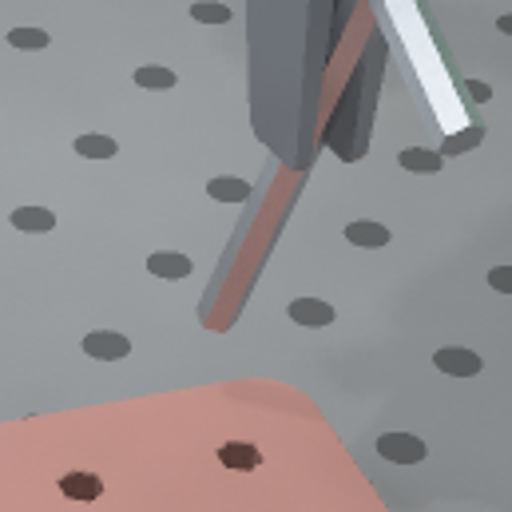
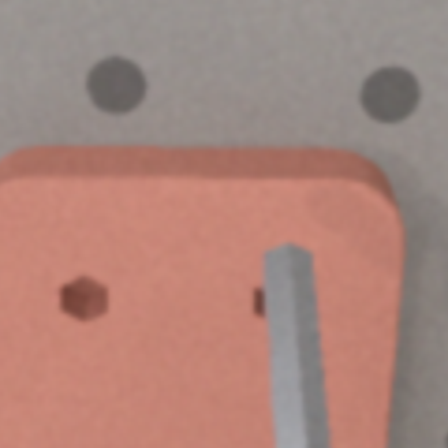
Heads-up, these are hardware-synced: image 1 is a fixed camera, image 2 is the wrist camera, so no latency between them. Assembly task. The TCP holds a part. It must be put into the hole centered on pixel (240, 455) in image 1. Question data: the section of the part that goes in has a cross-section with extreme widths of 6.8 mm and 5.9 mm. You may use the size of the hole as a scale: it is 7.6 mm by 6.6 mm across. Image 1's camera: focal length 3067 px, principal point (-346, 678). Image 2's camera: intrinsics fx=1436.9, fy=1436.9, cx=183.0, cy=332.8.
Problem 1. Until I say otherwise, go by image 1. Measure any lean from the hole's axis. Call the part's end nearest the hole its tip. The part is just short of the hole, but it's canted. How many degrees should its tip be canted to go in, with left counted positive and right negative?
-10°
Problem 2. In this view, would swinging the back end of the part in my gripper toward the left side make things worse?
No
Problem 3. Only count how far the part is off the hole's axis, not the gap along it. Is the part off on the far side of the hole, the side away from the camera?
Yes
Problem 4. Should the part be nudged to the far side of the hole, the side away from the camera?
No
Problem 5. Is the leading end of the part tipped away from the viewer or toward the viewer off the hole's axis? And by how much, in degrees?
16° away
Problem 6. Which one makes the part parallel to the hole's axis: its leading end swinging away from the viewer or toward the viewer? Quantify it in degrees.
16° toward
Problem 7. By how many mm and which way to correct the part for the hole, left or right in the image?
7 mm right
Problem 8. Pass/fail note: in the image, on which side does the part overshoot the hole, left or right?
Left
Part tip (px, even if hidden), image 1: (215, 317)
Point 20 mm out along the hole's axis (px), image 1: (258, 355)
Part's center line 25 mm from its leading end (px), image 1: (260, 223)
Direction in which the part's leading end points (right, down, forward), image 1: [-0.11, 0.46, 0.88]
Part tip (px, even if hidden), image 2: (287, 259)
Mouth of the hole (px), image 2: (277, 302)
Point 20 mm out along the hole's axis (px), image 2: (285, 377)
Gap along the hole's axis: 1.6 cm
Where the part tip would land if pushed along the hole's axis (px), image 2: (280, 204)
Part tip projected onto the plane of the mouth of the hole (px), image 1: (202, 398)
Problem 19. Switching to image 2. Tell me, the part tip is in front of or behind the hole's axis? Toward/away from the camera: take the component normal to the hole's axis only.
In front
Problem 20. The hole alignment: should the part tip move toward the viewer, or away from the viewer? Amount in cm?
1.5 cm away
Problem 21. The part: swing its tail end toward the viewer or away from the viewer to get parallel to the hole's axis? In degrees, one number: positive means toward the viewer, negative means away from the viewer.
+19
